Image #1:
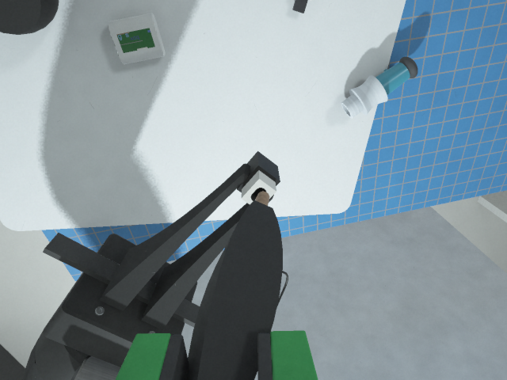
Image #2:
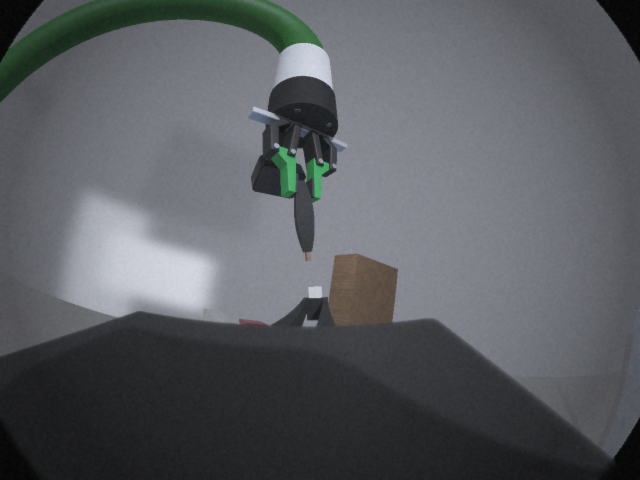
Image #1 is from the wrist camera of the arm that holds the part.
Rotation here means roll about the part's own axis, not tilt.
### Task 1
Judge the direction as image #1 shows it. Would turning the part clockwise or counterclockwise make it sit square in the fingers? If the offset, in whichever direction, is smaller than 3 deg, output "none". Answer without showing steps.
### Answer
counterclockwise

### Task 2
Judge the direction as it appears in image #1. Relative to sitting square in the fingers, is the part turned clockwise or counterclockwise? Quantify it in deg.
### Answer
24 deg clockwise

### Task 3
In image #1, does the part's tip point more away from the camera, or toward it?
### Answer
away
